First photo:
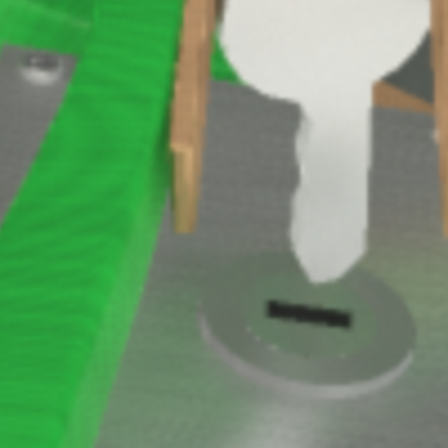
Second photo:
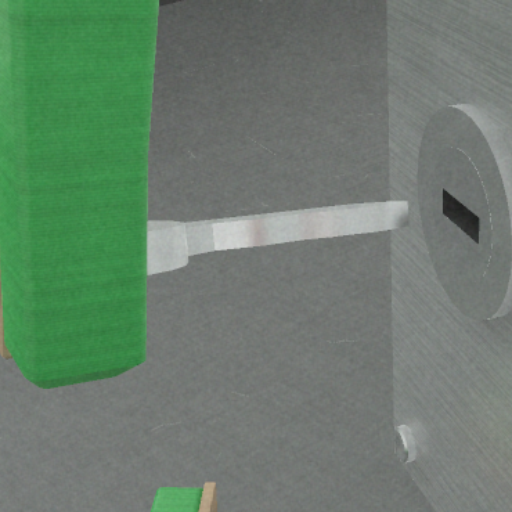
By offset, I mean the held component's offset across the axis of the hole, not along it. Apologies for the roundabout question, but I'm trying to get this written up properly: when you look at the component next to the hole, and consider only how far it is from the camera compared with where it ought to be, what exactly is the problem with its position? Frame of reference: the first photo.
It's too close to the camera
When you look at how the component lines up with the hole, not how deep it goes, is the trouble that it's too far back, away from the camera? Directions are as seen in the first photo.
No
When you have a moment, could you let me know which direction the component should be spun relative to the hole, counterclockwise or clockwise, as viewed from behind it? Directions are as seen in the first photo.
Clockwise
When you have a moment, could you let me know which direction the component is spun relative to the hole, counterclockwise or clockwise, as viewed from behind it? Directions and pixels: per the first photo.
Counterclockwise
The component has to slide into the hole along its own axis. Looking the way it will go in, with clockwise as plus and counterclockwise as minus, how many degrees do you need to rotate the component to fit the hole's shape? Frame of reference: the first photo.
+19°
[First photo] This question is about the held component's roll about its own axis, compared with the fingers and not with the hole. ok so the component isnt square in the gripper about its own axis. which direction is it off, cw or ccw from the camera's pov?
ccw
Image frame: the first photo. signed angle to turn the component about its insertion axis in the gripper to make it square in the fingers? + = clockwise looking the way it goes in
+19°
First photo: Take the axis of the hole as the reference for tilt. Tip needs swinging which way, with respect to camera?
Toward the camera.
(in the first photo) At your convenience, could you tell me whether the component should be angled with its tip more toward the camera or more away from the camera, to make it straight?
Toward
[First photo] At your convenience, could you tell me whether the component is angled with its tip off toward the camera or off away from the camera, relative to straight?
Away
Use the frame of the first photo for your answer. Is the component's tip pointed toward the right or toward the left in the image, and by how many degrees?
Toward the right, 9°
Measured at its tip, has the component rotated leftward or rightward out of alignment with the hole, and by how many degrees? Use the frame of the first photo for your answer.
Rightward, 9°
